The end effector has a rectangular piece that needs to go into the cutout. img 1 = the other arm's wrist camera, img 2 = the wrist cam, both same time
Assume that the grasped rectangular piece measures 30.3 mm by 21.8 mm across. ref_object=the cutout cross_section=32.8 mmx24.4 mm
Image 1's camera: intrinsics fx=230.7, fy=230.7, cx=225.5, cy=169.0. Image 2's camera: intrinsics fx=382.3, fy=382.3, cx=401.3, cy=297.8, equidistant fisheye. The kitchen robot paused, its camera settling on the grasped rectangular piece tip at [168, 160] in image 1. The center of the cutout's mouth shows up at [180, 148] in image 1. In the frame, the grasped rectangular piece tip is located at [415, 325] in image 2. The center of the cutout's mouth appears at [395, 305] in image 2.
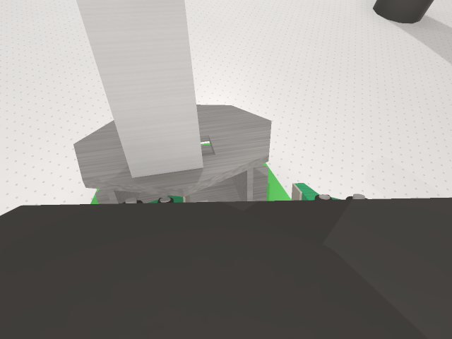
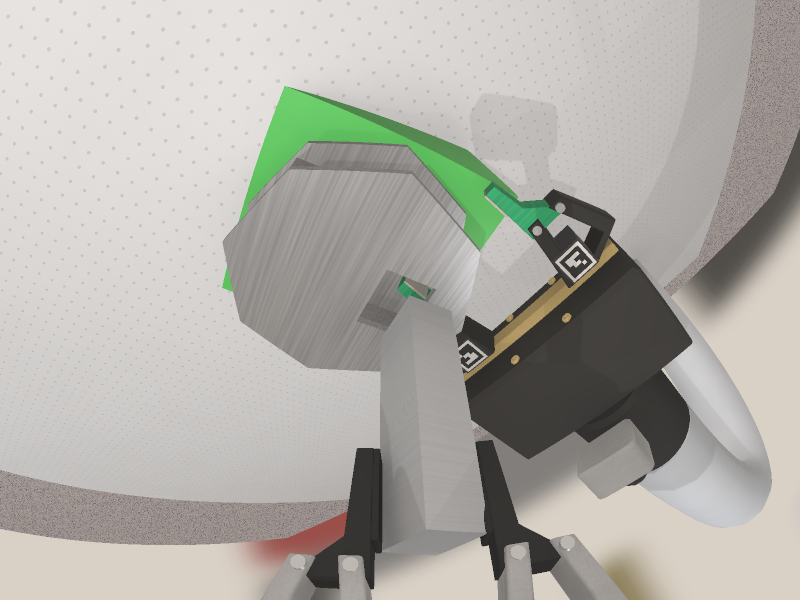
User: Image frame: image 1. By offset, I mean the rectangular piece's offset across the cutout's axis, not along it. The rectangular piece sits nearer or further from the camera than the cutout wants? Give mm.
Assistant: Nearer, 13 mm.

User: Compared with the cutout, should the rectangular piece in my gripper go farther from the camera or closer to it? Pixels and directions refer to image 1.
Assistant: It should go farther from the camera.

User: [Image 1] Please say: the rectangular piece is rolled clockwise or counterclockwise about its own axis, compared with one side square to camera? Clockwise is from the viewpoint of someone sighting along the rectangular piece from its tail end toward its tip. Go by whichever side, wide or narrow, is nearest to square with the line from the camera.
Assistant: clockwise

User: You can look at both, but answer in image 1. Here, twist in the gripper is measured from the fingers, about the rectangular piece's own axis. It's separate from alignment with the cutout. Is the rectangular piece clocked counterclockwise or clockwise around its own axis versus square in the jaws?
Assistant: clockwise

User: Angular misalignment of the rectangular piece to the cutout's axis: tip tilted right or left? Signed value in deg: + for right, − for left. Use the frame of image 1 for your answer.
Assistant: 0

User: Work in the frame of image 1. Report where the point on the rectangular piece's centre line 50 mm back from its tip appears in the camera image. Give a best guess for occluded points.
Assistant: [143, 38]

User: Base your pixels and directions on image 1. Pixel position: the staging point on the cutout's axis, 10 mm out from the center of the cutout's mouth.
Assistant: [178, 130]

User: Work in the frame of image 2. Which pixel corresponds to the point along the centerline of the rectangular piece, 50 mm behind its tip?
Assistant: [422, 413]

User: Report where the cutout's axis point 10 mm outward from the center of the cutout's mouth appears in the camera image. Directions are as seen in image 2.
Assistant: [395, 320]

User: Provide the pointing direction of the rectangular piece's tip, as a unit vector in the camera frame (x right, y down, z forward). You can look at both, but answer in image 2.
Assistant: [-0.03, -0.63, 0.78]

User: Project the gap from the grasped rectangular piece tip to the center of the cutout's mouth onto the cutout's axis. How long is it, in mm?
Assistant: 1 mm

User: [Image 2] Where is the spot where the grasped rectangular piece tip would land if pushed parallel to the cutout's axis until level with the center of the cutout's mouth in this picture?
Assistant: [415, 324]

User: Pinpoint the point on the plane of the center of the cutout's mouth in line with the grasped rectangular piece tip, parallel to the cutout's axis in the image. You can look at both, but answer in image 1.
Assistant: [169, 162]
